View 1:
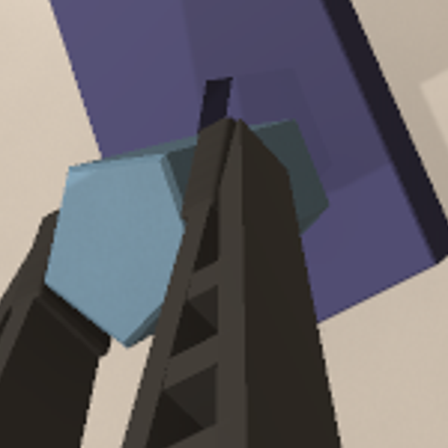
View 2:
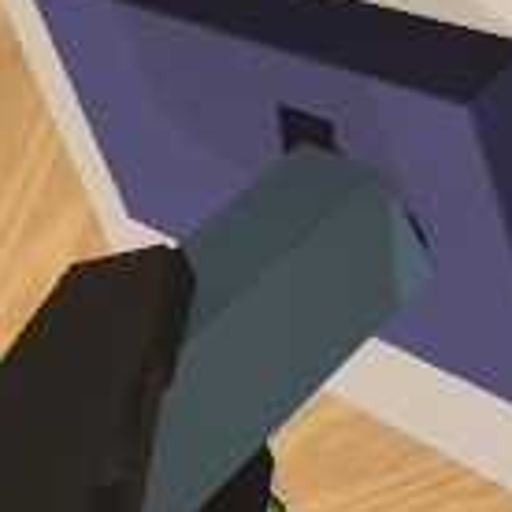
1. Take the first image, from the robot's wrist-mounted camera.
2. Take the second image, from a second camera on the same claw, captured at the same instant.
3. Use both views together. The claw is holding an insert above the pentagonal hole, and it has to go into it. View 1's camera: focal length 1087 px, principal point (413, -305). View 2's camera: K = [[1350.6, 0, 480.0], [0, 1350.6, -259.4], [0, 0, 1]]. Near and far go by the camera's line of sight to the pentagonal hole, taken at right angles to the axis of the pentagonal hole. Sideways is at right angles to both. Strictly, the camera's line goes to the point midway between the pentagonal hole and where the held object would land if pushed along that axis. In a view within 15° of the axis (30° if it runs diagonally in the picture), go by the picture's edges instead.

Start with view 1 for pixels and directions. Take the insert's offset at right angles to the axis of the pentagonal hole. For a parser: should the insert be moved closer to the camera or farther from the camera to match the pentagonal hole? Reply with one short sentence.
It should be moved farther from the camera.

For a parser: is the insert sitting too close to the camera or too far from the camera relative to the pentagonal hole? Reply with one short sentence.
It is too close to the camera.

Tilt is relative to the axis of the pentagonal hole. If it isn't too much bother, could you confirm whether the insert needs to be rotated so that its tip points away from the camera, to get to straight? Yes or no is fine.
No

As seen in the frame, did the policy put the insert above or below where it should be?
Below

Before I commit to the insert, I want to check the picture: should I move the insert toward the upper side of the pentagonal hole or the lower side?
Move it toward the upper side in the picture.
